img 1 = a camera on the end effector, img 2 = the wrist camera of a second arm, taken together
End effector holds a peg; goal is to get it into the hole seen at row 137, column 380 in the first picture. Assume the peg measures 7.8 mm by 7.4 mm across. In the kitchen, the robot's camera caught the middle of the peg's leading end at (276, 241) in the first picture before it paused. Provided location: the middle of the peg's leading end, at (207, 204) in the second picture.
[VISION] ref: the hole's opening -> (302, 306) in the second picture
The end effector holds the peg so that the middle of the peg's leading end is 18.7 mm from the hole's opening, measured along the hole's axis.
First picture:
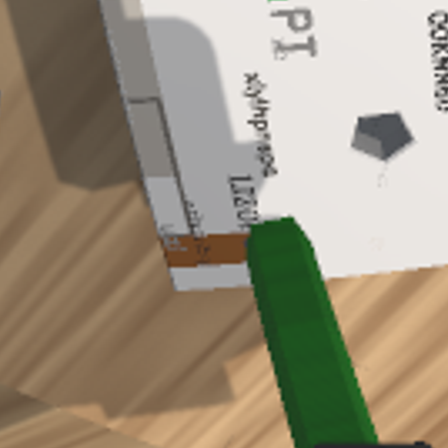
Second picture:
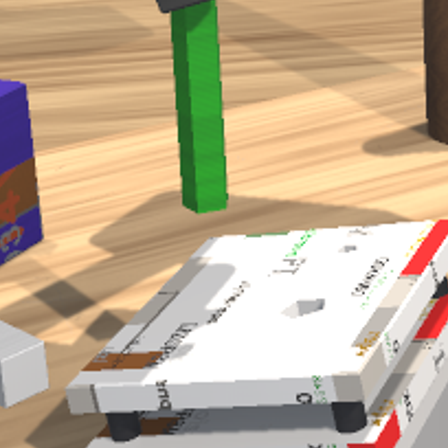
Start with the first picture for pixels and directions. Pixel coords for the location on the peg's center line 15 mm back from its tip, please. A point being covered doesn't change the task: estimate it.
(302, 333)
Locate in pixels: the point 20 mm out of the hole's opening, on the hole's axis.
(396, 242)
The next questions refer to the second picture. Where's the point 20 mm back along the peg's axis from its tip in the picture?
(200, 90)
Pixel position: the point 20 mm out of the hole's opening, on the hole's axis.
(277, 193)
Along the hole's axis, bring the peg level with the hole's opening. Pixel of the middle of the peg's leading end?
(231, 308)
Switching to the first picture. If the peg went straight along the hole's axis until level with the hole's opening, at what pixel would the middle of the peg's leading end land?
(275, 142)
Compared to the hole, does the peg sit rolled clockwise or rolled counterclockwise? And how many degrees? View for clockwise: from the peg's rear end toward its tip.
Counterclockwise, 1.1 degrees
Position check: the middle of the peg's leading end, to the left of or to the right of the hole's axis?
Left
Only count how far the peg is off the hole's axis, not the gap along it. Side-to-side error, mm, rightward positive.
-13.4 mm
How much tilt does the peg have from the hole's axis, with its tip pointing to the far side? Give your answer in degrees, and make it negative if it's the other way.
0.8
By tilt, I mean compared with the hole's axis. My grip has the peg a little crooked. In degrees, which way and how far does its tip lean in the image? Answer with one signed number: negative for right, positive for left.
9.8°
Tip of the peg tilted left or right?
Left
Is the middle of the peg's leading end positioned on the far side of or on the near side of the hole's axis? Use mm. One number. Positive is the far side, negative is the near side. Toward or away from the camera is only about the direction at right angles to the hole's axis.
-0.1
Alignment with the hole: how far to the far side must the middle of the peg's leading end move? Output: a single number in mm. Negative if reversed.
0.1
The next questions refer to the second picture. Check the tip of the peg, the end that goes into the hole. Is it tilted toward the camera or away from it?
Away from it
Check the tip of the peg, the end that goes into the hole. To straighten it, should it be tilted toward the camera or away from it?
Toward the camera
